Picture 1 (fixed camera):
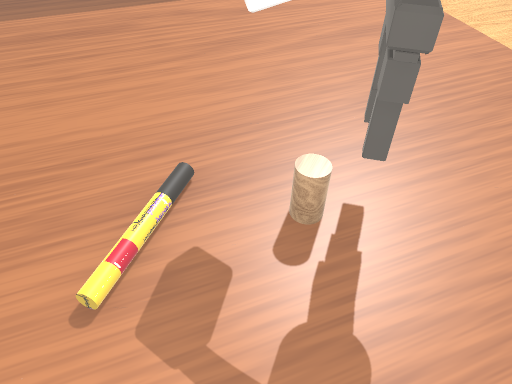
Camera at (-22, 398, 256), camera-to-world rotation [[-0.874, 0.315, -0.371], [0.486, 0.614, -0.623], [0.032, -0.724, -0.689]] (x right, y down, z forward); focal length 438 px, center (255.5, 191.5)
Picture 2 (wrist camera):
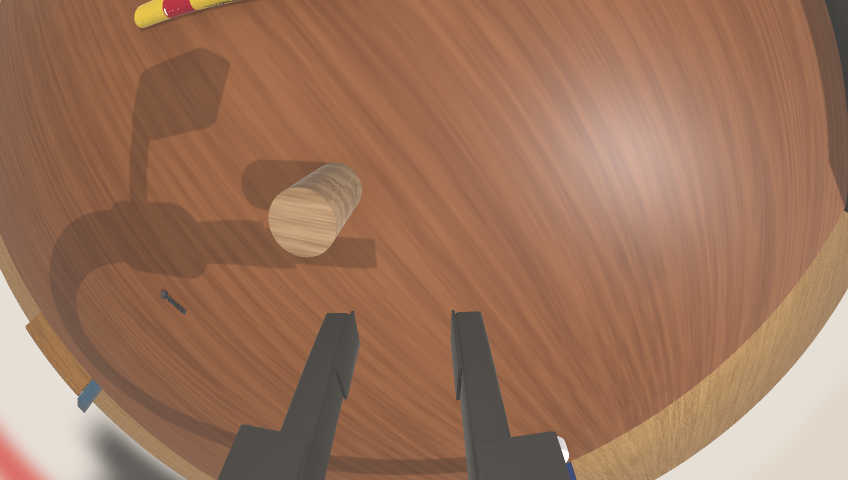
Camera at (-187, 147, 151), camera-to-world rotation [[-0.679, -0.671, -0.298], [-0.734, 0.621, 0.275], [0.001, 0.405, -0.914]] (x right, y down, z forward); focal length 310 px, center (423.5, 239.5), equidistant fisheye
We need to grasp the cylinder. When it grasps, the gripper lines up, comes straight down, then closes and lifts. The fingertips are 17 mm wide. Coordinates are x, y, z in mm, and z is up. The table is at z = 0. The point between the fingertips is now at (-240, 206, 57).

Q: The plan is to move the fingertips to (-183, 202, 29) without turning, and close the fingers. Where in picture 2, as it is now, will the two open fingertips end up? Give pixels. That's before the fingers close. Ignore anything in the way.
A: (282, 199) and (362, 194)

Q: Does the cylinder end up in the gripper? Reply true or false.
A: true

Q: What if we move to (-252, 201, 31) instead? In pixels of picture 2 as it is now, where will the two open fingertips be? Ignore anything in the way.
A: (393, 302) and (471, 300)

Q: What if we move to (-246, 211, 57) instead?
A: (360, 341) and (451, 341)

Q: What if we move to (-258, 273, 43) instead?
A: (312, 386) and (375, 390)

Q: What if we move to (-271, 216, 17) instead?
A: (402, 322) and (469, 321)
